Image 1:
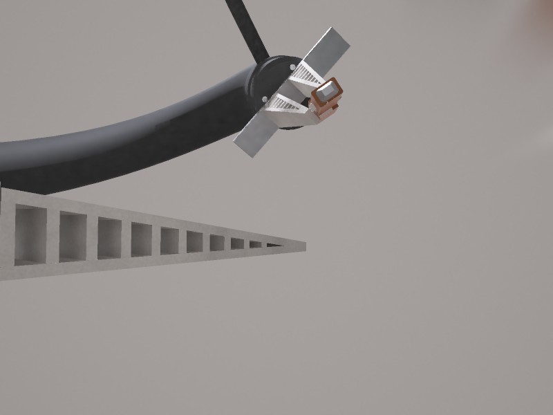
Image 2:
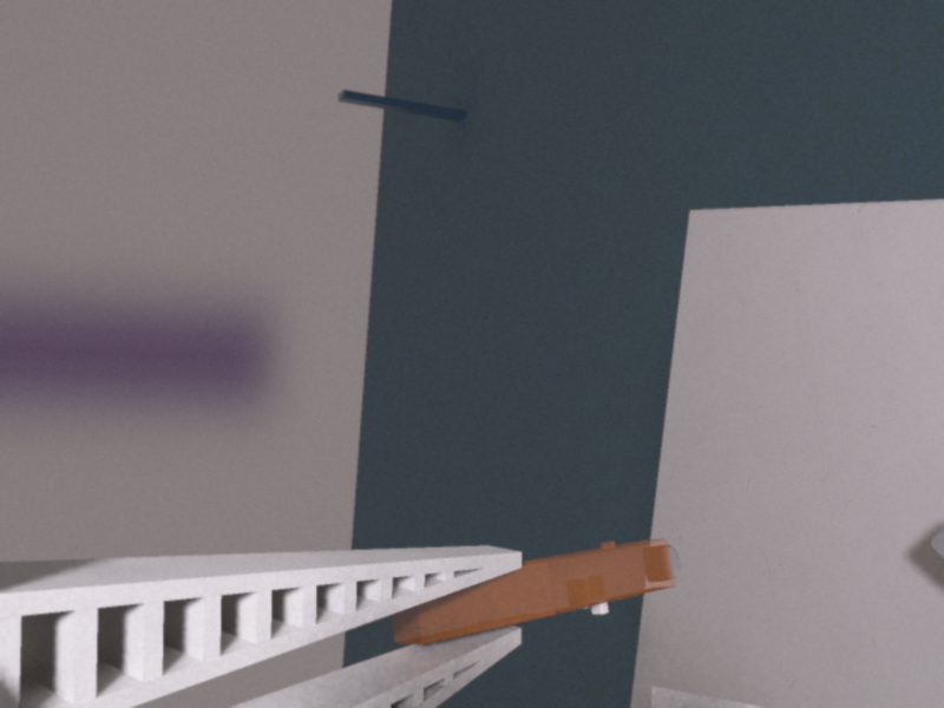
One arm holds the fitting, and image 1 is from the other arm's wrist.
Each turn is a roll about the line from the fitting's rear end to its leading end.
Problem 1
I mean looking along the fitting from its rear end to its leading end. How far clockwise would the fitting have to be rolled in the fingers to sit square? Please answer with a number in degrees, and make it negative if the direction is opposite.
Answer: +14
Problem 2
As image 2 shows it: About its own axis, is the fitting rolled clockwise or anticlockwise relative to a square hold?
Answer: Anticlockwise
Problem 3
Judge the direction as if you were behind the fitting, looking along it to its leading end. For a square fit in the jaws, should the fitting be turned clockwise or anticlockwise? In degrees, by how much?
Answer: Clockwise, 14°
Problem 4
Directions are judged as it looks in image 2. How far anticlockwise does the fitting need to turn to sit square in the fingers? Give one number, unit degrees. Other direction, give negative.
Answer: -14
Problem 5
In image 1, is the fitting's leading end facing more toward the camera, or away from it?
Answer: Toward
